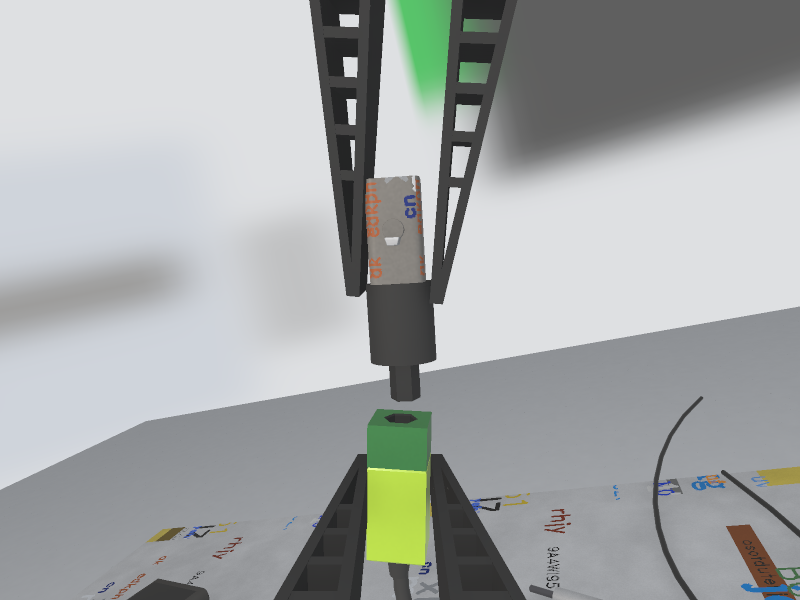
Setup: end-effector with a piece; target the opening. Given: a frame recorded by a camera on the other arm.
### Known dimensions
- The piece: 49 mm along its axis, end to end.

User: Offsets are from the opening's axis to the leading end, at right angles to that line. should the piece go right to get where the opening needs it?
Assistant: no
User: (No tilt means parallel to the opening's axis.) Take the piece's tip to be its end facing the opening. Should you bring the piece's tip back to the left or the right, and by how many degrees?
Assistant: The left, 4°
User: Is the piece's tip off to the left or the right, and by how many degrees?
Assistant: The right, 4°
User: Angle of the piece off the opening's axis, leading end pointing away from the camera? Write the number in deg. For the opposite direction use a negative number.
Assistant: -1
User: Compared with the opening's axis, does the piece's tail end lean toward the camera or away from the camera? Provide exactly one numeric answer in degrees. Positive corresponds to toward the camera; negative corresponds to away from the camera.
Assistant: -1
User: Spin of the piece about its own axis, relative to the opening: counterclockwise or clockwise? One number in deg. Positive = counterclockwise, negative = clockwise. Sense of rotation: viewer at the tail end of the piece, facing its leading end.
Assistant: 3
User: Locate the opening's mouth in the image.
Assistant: (400, 418)
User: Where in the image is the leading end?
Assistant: (405, 398)
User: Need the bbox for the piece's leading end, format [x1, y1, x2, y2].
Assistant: [391, 394, 419, 401]
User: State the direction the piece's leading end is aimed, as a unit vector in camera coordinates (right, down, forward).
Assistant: [0.06, 0.99, 0.09]
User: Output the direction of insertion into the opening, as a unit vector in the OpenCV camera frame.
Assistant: [-0.01, 0.99, 0.10]
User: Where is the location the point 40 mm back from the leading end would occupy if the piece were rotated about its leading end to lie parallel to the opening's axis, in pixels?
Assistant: (408, 220)
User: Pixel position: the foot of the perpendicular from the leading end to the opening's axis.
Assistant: (401, 396)
